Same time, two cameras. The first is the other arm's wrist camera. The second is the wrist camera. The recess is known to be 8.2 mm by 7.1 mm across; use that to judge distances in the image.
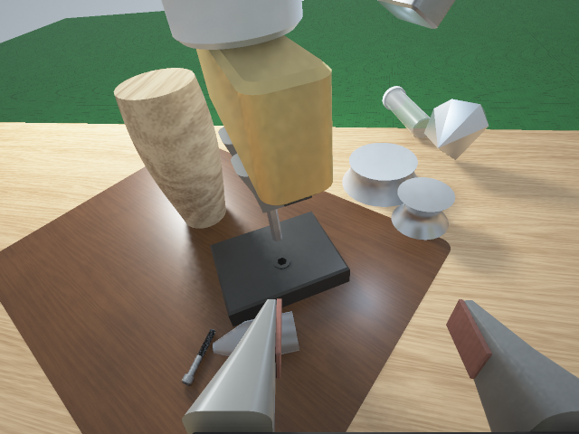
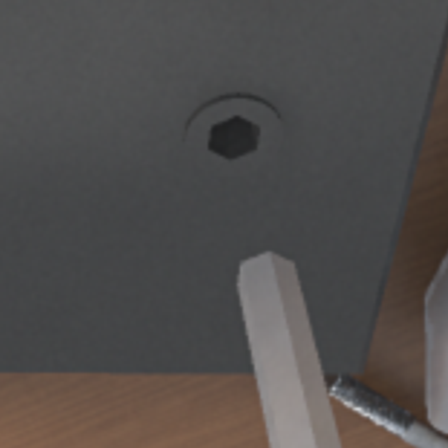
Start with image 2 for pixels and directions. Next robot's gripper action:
It's lined up and straight, so push it straight in.
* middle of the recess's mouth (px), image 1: (281, 261)
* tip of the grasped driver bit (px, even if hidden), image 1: (277, 238)
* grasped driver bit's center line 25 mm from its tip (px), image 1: (272, 214)
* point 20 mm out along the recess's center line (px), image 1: (278, 244)
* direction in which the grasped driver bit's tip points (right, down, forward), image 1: [0.11, 0.72, 0.69]
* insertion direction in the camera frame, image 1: [0.10, 0.72, 0.69]
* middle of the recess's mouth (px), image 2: (234, 138)
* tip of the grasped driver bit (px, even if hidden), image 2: (264, 271)
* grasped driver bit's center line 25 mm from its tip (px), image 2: (301, 430)
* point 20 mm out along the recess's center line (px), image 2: (255, 232)
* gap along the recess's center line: 27.3 mm
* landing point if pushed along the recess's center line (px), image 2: (233, 138)
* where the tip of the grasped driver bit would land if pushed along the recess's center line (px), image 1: (281, 261)
